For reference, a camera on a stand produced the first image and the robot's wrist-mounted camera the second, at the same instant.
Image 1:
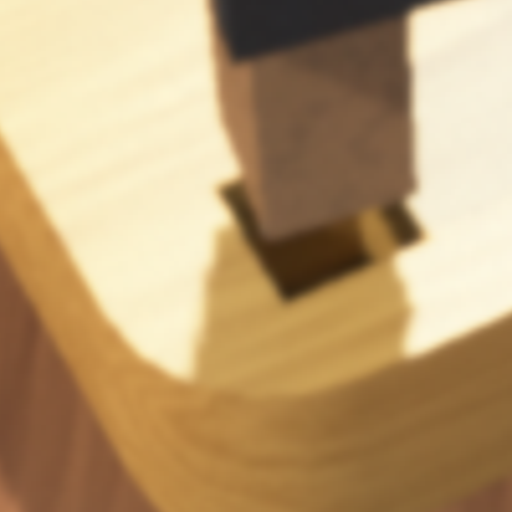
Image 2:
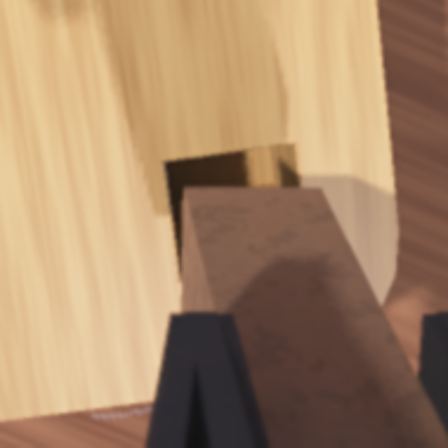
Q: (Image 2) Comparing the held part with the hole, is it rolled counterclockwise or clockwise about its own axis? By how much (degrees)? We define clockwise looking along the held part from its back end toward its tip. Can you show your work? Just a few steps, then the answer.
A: Across its tip, its midline runs from [182, 250] to [318, 250]
Matched to the hole, that would run from [182, 260] to [317, 241]
So it's rolled about 9° clockwise
Answer: Clockwise, 9 degrees
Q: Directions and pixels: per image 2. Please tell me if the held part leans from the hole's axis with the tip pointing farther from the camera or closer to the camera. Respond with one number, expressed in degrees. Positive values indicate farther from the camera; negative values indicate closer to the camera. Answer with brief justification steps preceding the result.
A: If it were straight, the held part would be seen about 30° from end-on
It's seen about 30° from end-on
Its back end leans 30 - 30 = 0°
Answer: 0
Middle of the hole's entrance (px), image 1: [321, 212]
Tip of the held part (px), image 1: [317, 156]
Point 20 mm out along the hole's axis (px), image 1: [305, 22]
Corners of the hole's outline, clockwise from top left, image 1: [214, 187], [355, 125], [428, 238], [285, 302]
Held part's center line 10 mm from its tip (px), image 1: [310, 60]
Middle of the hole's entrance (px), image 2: [237, 213]
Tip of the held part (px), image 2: [250, 250]
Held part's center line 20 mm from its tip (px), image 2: [307, 423]
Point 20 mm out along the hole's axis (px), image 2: [287, 362]
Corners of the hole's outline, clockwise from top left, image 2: [164, 162], [295, 144], [308, 263], [181, 281]
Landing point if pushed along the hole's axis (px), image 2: [237, 212]
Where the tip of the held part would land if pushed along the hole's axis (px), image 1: [322, 212]
